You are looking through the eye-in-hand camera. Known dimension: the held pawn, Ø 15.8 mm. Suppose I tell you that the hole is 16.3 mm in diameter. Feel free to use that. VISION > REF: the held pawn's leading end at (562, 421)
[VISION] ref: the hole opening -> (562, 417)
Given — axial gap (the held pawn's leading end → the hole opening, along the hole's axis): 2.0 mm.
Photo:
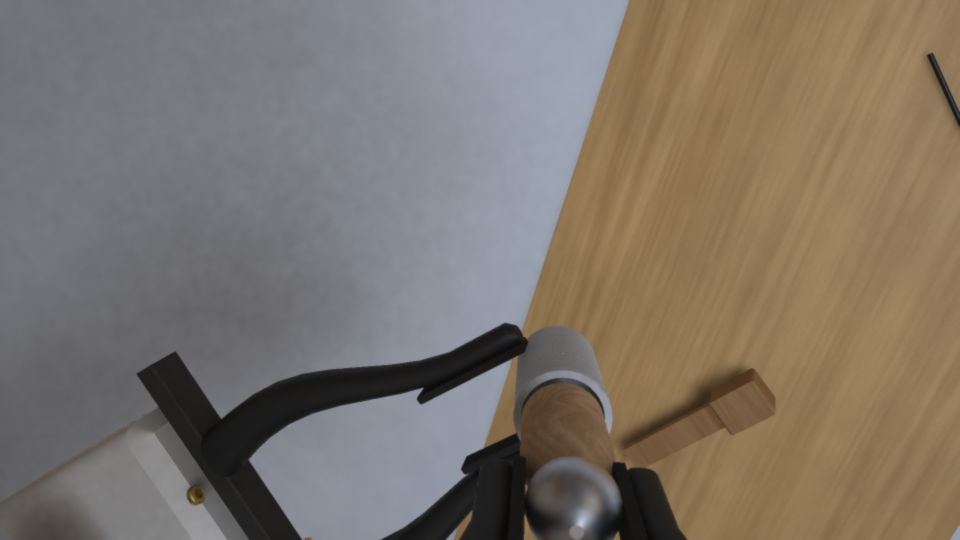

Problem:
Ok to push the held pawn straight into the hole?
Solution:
Yes. It's lined up and straight, so guide it straight in.

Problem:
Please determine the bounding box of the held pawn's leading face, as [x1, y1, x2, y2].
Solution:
[523, 385, 600, 457]

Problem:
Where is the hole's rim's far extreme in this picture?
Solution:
(567, 456)

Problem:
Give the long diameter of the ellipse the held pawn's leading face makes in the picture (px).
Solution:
77

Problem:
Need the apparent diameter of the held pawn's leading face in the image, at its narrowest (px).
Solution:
72

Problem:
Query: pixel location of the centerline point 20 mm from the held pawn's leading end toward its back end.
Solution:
(568, 468)

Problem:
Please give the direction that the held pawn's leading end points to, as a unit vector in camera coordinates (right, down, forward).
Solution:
[0.07, -0.17, 0.98]

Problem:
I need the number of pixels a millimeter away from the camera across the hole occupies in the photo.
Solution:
4.9

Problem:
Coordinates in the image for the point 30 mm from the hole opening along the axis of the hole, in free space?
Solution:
(571, 492)

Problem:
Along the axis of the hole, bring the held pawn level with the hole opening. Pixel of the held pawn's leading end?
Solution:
(561, 417)
